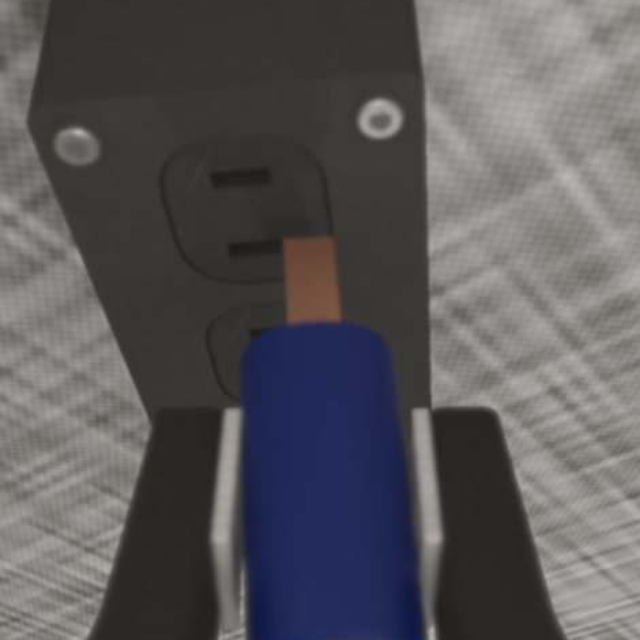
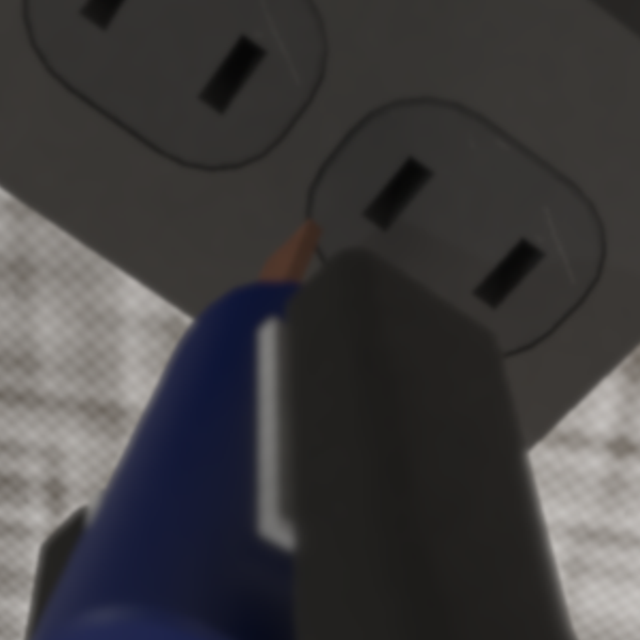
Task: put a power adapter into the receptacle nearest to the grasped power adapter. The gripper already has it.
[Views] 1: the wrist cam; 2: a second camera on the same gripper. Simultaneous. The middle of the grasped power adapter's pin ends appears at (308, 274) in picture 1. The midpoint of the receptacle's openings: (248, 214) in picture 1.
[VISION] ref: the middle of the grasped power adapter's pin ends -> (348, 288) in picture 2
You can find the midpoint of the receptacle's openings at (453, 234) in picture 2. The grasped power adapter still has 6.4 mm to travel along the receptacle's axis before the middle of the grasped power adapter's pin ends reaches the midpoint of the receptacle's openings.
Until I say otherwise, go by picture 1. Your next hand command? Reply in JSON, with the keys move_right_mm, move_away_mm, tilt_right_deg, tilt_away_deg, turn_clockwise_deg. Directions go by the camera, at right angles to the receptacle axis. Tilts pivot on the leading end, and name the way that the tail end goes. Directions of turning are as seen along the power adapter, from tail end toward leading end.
{"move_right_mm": -7.9, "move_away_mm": -4.4, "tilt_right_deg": -2, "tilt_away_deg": 0, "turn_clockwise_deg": -6}
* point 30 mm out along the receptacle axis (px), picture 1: (244, 398)
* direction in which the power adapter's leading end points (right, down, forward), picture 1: [-0.06, -0.83, 0.55]
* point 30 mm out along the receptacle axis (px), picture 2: (411, 414)
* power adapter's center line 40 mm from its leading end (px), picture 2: (245, 576)
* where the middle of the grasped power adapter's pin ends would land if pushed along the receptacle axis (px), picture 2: (359, 254)
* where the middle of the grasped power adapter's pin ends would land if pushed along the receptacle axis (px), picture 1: (307, 239)
